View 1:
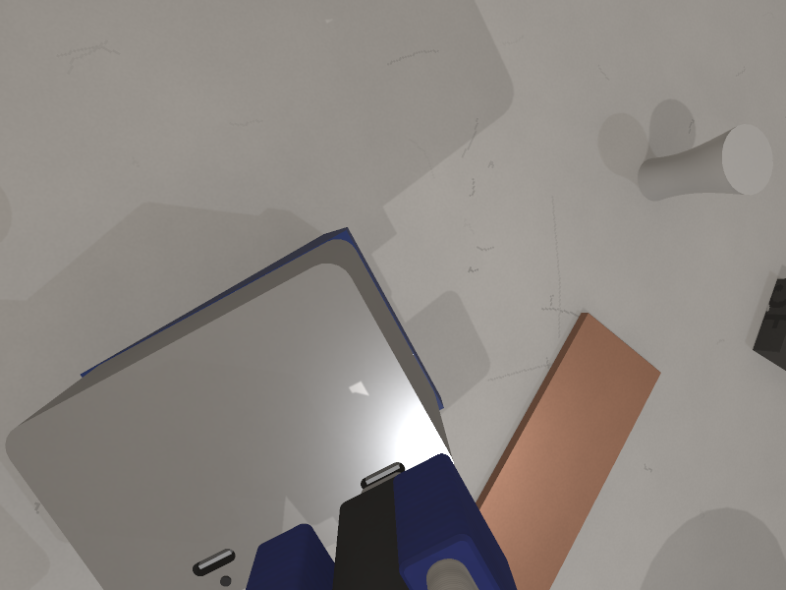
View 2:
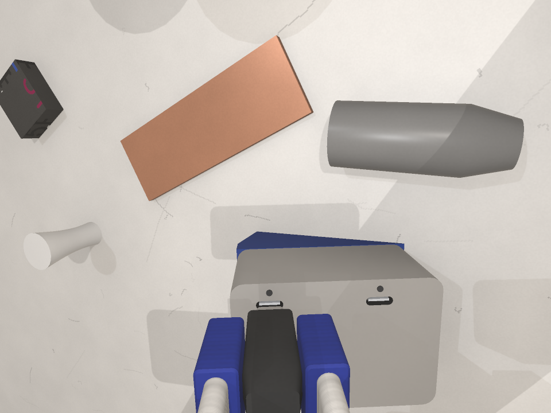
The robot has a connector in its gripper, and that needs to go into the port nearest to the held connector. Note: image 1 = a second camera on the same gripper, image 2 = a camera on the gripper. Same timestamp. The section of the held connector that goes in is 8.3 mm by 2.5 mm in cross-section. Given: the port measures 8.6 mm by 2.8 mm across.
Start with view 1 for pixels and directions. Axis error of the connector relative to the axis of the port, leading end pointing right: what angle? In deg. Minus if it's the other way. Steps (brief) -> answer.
Leading end at [382, 485]
20 mm back along its center line: [385, 554]
If it were straight, that would be at [385, 554]
The difference has a component of 0.1 px left
At about 7.0 px/mm, that's 0.1 / 7.0 = 0.0 mm
Its tail end leans asin(0.0 / 20) = 0° that way
Answer: 0
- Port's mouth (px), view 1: [382, 476]
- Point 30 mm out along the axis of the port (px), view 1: [386, 584]
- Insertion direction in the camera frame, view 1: [-0.03, -0.20, 0.98]
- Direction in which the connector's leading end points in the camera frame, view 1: [-0.03, -0.21, 0.98]
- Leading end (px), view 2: [269, 310]
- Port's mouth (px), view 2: [269, 305]
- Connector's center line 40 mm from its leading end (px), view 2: [273, 406]
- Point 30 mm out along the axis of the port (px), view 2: [271, 365]
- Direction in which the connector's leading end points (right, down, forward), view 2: [-0.03, -0.20, 0.98]
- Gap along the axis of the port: 3.2 mm
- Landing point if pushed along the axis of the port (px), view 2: [269, 305]
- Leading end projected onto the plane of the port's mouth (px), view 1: [382, 476]
